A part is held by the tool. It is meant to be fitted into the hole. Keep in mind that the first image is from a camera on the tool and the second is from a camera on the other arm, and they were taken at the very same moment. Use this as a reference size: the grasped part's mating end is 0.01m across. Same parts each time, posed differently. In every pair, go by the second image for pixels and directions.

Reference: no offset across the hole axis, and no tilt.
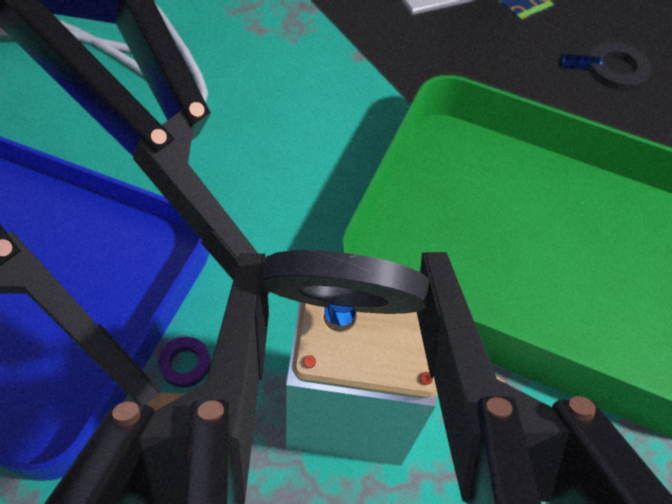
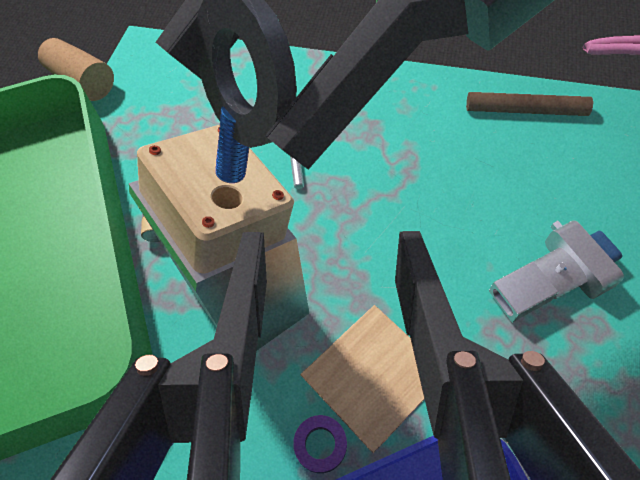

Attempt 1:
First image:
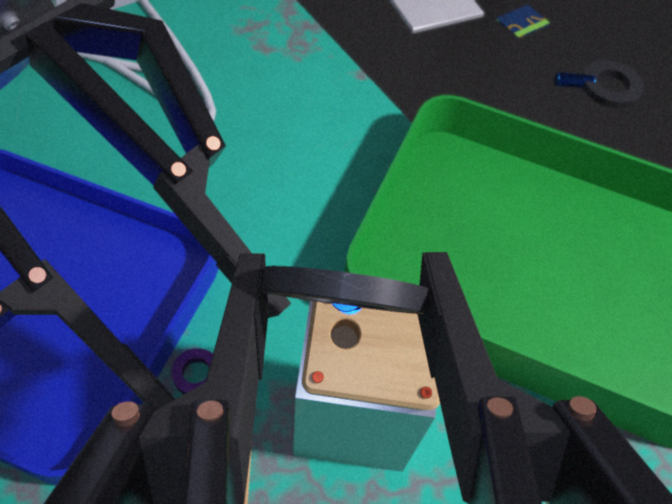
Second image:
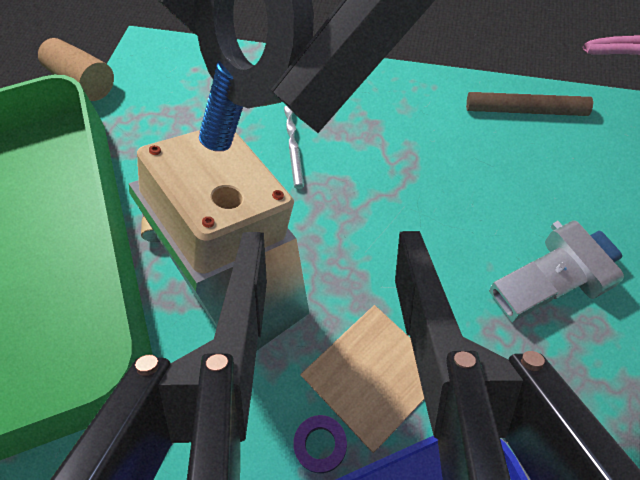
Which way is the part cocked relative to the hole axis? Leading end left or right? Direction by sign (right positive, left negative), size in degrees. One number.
-8
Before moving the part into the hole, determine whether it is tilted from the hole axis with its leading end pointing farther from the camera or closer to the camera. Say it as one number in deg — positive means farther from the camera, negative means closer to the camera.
-2
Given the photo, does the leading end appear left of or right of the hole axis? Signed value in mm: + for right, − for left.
-6
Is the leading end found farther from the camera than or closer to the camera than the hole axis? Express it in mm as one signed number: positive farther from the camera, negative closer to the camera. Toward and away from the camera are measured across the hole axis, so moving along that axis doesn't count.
-5
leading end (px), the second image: x=214, y=141
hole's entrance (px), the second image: x=227, y=196

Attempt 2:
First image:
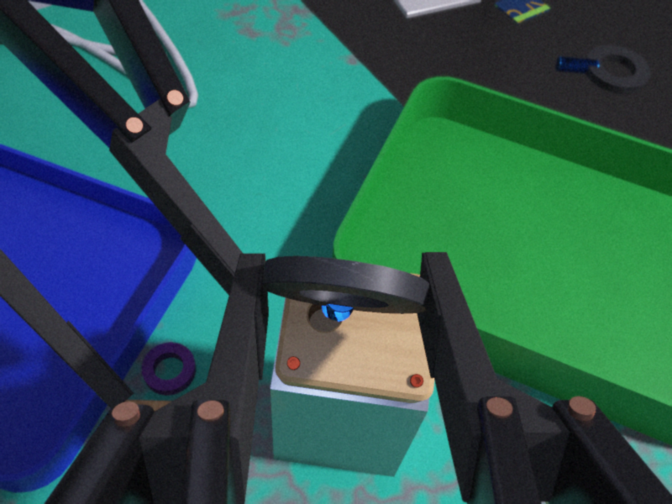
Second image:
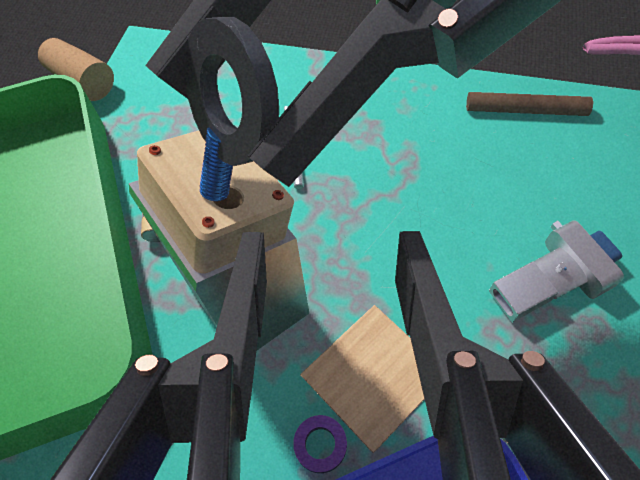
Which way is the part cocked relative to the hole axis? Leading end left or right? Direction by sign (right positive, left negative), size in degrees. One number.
-2
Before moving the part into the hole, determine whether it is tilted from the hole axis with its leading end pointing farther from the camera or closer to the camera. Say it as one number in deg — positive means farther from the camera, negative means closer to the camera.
-4
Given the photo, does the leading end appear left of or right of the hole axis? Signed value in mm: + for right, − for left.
-5
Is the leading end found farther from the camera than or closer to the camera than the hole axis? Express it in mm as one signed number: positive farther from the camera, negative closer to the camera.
1
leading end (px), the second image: x=213, y=192
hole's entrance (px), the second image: x=227, y=196

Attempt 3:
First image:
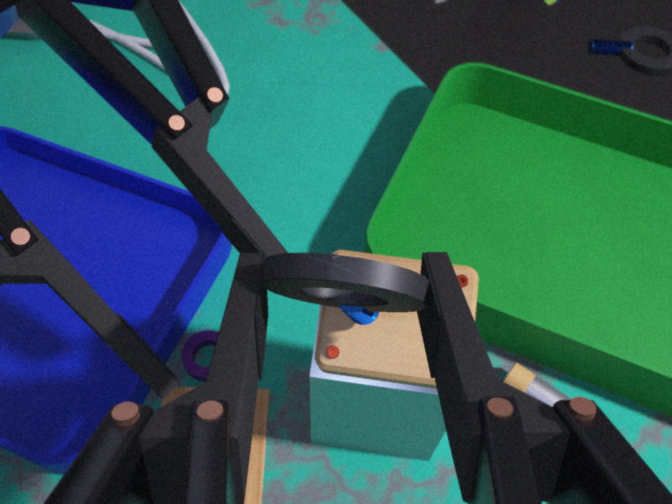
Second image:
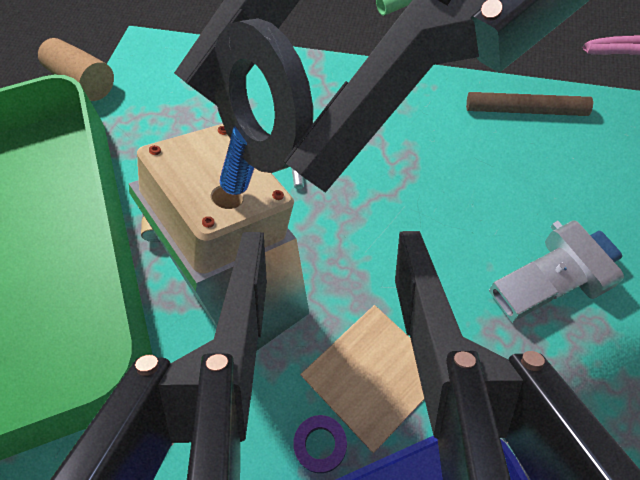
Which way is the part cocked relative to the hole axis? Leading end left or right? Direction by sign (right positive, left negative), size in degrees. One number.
-6
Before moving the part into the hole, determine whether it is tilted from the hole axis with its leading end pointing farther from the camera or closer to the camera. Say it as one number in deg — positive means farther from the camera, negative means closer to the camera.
6
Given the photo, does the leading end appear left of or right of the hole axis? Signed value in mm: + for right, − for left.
1
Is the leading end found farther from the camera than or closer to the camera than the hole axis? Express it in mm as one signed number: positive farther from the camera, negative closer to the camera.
2
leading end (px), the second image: x=233, y=183
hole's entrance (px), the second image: x=227, y=196
